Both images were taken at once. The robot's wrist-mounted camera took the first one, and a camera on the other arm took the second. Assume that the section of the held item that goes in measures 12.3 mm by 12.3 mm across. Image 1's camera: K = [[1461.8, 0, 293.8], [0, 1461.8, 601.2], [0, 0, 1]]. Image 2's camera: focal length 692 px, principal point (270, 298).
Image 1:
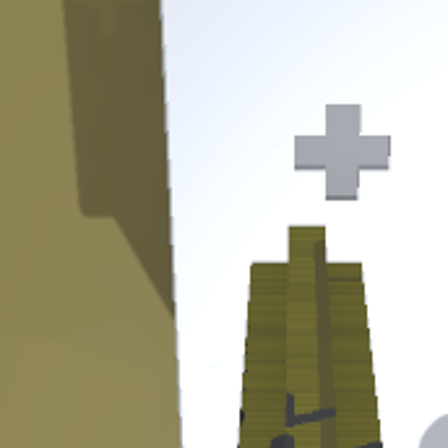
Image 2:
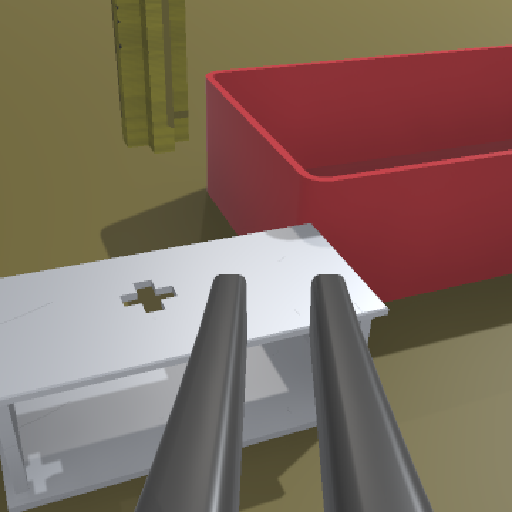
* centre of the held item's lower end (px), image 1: (306, 279)
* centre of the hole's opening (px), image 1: (342, 153)
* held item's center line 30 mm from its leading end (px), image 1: (308, 390)
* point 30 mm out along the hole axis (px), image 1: (349, 224)
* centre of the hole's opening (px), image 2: (148, 295)
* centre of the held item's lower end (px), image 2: (156, 140)
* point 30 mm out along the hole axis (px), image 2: (140, 182)
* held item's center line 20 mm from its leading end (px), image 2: (150, 36)
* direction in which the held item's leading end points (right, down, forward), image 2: [-0.04, 0.81, 0.59]
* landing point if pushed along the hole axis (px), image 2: (165, 305)
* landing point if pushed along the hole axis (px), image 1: (304, 173)

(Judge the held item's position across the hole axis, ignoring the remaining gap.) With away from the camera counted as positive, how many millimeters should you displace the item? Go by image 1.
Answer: -2 mm

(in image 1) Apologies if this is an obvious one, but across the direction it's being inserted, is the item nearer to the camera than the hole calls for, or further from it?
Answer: further

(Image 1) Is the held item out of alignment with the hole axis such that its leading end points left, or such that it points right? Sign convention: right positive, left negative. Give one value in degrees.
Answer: 0
